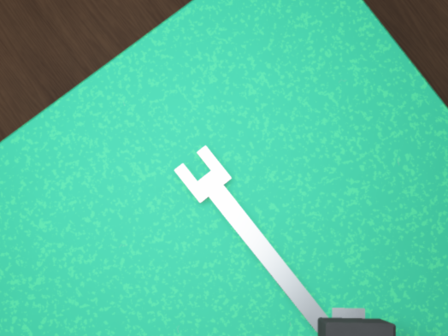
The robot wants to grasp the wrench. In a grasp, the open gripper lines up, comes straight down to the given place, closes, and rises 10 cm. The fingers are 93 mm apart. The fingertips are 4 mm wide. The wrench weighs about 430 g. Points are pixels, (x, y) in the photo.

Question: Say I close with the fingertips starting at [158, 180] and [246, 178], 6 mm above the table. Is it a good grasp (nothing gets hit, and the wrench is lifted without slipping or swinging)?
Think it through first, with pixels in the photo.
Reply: Way in: clear.
The fingers overlap it by 5 mm from their tips.
Width at the pads: 53 mm
Once gripped, the pads press on it about 20° from head-on.
Weight: about 430 g
Center of mass: [250, 235], 75 mm horizontally from the middle of where it's gripped
That's more twist than the pads can resist.
Answer: No
